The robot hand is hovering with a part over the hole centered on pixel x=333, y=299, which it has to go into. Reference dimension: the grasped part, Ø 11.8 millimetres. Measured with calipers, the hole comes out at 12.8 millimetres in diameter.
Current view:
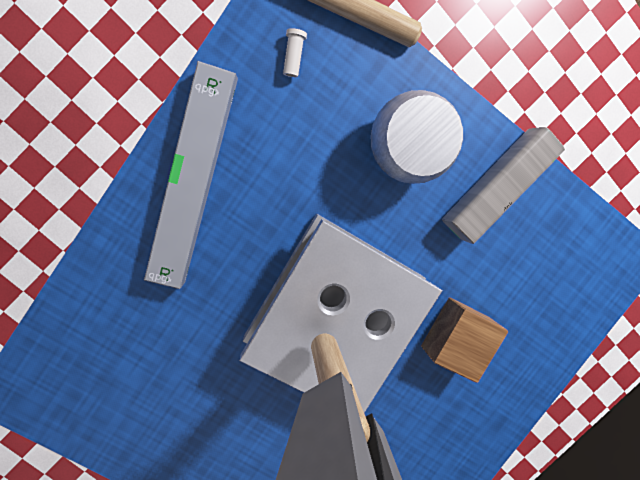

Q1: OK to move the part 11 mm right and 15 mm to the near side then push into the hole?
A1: No. Swing the part's back end 3° to the far side, pivoting on its tip. Then make that move, and guide it straight in.
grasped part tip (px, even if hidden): (323, 344)
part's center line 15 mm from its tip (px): (327, 358)
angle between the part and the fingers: 9°
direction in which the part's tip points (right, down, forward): [-0.11, -0.13, 0.99]
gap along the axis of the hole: 11 mm
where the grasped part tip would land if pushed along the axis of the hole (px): (321, 335)
